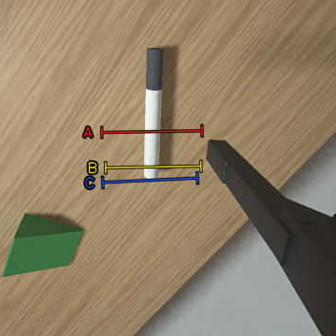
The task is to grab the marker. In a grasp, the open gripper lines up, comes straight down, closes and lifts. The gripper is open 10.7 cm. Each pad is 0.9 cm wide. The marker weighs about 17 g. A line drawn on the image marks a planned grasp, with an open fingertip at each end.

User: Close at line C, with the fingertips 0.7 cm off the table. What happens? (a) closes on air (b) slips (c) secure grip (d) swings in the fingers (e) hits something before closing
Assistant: a
